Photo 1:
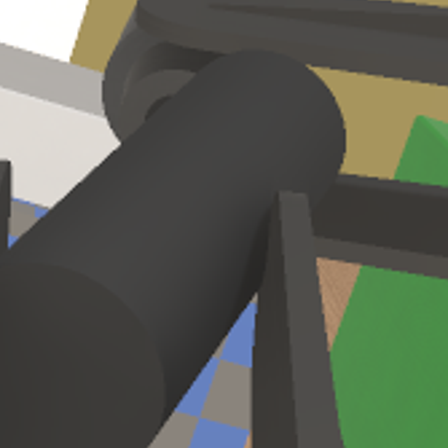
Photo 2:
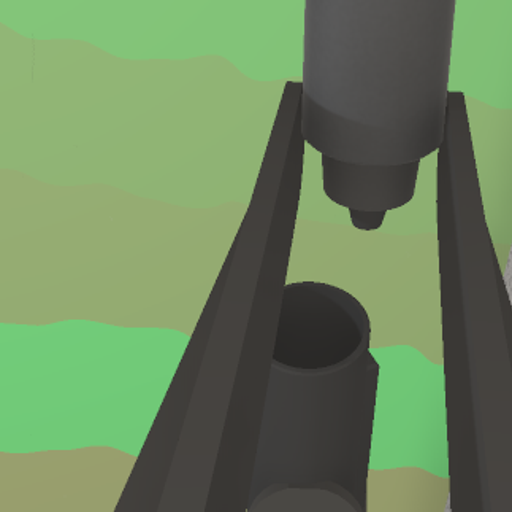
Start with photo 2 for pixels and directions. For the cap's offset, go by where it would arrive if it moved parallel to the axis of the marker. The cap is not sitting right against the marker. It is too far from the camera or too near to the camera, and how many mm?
Too near to the camera, by 10 mm.
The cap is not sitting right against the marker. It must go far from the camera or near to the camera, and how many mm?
Far from the camera, by 10 mm.
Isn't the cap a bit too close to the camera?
Yes
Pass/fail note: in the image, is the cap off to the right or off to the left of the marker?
Off to the left
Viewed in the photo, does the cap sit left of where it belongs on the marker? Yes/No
Yes
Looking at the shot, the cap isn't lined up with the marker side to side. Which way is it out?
Left
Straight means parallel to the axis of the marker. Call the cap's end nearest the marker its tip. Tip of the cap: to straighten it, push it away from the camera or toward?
Away
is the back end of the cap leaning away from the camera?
yes
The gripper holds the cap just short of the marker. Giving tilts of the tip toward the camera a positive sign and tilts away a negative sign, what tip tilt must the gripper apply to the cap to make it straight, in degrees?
-11°
